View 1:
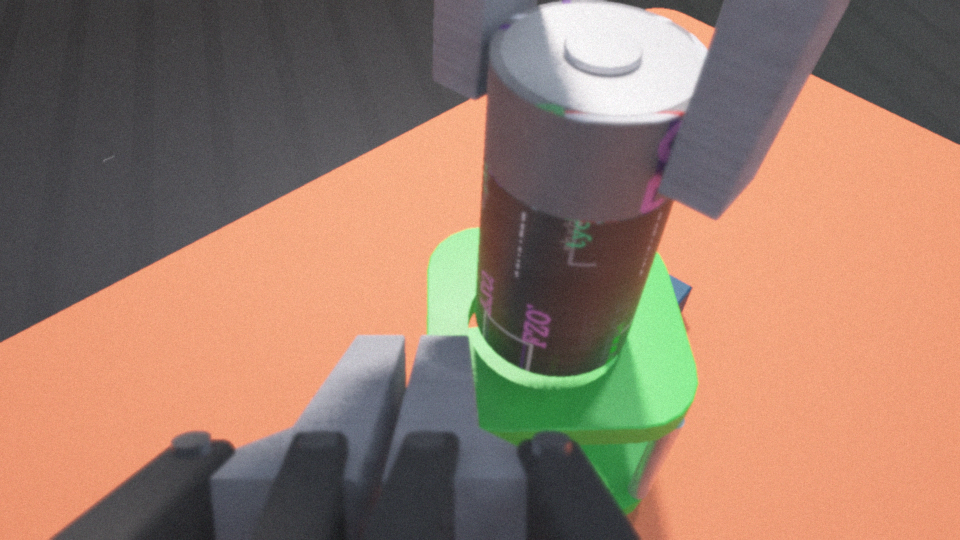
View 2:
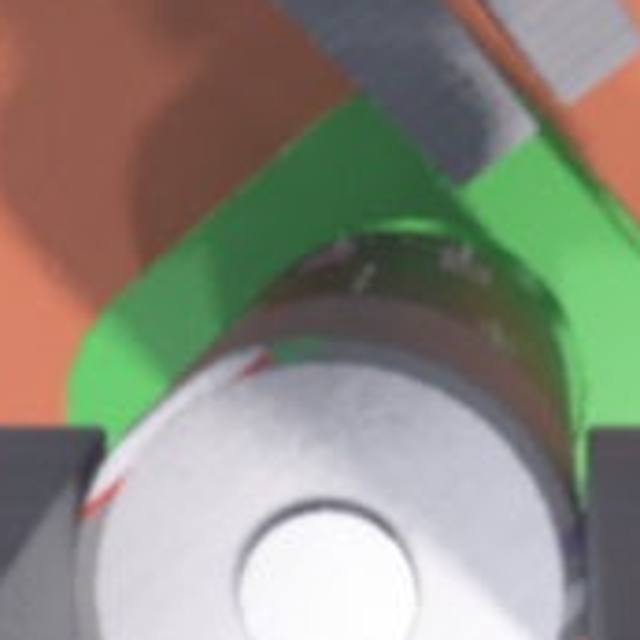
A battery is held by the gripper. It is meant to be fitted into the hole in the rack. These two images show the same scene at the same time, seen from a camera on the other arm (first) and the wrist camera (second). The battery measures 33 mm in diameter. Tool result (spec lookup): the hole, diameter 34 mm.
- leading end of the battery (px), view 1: (552, 312)
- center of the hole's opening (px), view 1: (545, 322)
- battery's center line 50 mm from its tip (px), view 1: (590, 116)
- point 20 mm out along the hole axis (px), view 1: (557, 260)
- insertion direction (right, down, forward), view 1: [-0.04, 0.66, 0.75]
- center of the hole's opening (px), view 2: (412, 392)
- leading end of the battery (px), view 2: (397, 399)
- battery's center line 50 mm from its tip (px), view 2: (346, 544)
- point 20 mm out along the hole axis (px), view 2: (397, 436)
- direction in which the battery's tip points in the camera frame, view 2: [0.00, -0.13, 0.99]
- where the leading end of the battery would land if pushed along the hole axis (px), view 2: (400, 390)
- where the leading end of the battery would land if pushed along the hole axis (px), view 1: (549, 325)
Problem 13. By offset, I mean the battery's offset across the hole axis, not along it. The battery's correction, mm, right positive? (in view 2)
1.1 mm
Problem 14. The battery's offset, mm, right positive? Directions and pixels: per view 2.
-1.1 mm
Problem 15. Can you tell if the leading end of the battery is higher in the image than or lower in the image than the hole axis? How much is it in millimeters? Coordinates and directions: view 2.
higher, 0.2 mm
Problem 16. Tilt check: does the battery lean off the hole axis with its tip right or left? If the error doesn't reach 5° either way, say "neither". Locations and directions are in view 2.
neither
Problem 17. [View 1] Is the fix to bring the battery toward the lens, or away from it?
Away from the lens, 0.6 mm.
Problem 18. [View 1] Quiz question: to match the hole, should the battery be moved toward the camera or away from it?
Away from it
